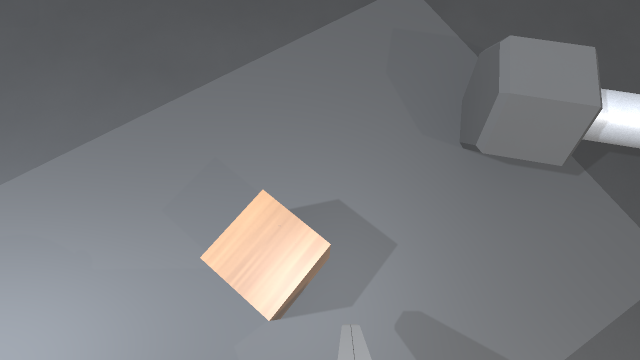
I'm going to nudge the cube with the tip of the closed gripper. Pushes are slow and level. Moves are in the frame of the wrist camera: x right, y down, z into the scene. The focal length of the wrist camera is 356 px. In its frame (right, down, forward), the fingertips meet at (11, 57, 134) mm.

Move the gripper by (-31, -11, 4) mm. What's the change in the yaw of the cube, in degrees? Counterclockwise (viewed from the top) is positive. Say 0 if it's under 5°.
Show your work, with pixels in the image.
The push goes from (350, 331) to (268, 299).
In the image, it goes mostly left.
The center of mass is at (272, 257). Projected to the push's height, it's at (268, 253).
The push's line passes below the center of mass.
Pushing left, below the center of mass, turns it clockwise.
Answer: -18

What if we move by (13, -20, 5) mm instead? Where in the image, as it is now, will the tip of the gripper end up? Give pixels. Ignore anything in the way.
(383, 273)

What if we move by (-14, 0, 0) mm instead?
(313, 331)
